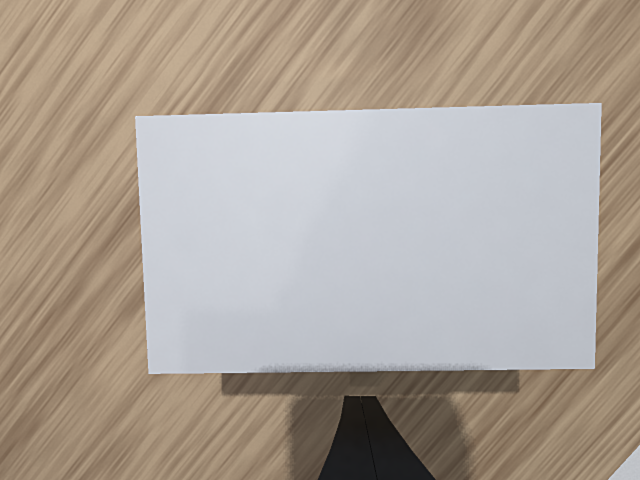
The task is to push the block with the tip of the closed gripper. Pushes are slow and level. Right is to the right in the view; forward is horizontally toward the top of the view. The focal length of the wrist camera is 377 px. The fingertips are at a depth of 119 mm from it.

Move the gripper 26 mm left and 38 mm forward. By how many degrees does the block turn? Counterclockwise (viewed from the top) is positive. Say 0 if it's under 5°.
-19

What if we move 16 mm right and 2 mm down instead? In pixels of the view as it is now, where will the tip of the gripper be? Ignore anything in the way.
(407, 409)
